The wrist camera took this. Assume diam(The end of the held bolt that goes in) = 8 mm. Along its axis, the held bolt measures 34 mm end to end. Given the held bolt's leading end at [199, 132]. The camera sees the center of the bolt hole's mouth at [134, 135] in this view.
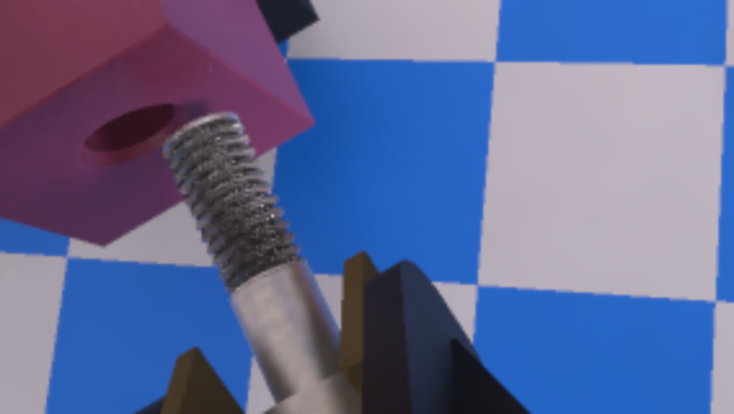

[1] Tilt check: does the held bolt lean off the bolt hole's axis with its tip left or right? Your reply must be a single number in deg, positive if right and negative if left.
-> 0

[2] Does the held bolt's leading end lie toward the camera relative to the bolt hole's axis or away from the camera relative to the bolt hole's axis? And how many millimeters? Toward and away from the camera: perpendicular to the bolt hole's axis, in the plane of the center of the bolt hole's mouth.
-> 2 mm toward

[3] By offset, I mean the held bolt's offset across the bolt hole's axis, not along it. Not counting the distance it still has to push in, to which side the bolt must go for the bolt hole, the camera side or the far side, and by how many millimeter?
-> To the far side, 2 mm.

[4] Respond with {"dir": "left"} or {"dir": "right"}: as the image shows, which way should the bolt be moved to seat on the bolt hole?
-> {"dir": "left"}

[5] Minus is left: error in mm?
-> 6 mm
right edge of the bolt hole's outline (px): [178, 116]
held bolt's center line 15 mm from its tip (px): [265, 275]
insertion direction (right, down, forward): [-0.43, -0.84, 0.33]
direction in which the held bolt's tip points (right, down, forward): [-0.44, -0.85, 0.29]
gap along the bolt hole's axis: 3 mm
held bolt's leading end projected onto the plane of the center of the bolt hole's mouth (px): [186, 103]
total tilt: 3°
